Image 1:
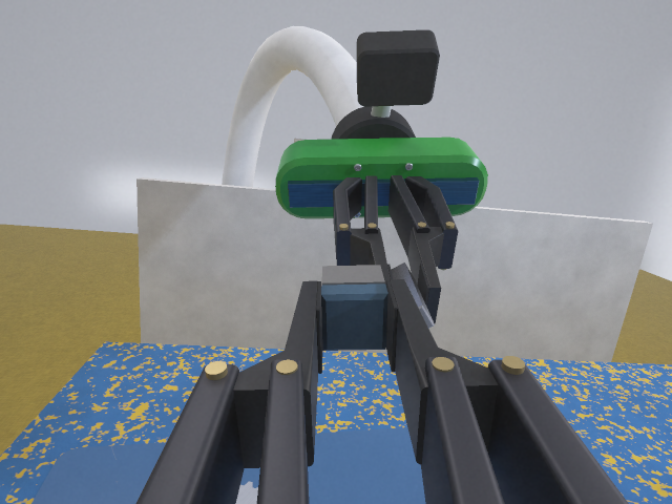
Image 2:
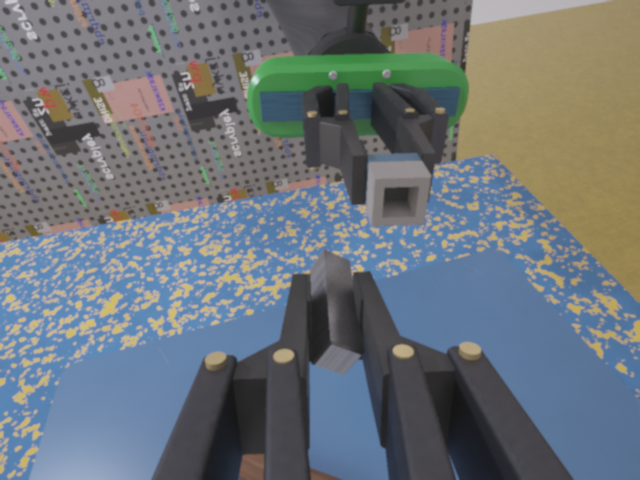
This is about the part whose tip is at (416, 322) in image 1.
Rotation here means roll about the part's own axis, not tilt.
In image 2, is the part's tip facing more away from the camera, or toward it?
away
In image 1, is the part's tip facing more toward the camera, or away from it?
toward
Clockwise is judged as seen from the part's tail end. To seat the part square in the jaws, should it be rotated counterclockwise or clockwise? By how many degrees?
counterclockwise, 30 degrees
